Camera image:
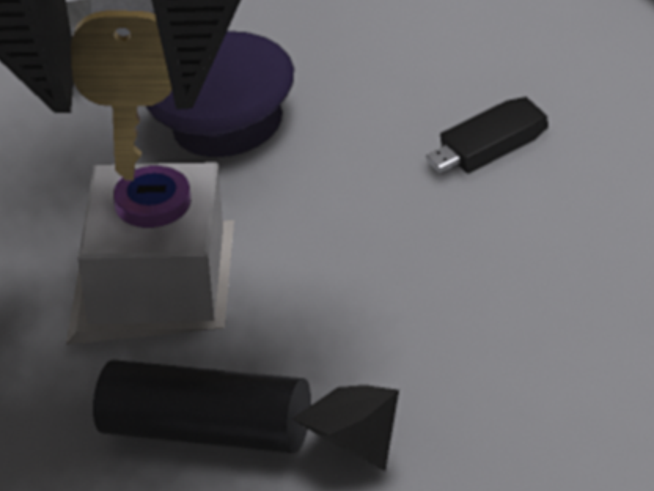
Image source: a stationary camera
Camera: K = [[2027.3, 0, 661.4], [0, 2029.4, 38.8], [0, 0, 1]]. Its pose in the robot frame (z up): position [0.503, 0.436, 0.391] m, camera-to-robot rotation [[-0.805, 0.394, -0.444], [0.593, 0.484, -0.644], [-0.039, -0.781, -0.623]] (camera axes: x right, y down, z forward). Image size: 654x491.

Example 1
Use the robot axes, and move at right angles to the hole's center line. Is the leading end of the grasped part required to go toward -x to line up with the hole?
Yes

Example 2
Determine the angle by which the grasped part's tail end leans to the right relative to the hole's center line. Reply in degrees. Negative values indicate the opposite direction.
3.7

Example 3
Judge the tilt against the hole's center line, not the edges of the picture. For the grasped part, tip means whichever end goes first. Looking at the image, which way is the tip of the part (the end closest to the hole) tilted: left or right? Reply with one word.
left

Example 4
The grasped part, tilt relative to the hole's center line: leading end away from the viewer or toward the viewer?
Toward

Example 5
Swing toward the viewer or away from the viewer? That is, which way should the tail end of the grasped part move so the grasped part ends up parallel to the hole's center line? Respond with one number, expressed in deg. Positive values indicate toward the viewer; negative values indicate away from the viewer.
11.3

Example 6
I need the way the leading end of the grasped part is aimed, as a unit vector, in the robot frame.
[0.22, 0.11, -0.97]

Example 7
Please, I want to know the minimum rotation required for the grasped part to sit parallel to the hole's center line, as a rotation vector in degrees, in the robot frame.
[-9, 7, -1]

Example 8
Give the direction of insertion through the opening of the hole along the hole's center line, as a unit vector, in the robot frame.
[0.09, -0.05, -0.99]

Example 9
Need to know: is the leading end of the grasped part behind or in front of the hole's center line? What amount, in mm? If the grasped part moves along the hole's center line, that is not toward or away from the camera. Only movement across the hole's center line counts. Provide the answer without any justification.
Behind, 1.9 mm

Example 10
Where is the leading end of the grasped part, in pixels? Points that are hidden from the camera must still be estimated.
(129, 177)

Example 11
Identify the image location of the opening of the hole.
(151, 189)

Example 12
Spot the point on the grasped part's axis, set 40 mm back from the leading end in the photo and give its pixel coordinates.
(123, 41)

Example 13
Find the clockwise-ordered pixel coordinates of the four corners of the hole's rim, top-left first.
(137, 185), (166, 184), (165, 192), (136, 193)

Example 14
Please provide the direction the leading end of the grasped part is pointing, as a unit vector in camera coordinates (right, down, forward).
[-0.08, 0.90, 0.44]

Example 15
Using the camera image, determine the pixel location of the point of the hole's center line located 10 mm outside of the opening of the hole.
(148, 160)

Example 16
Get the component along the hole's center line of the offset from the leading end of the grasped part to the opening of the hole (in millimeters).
3.3 mm

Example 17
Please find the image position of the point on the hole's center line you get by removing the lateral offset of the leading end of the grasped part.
(150, 179)

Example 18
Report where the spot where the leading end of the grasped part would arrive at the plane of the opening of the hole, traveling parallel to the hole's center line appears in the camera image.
(130, 187)
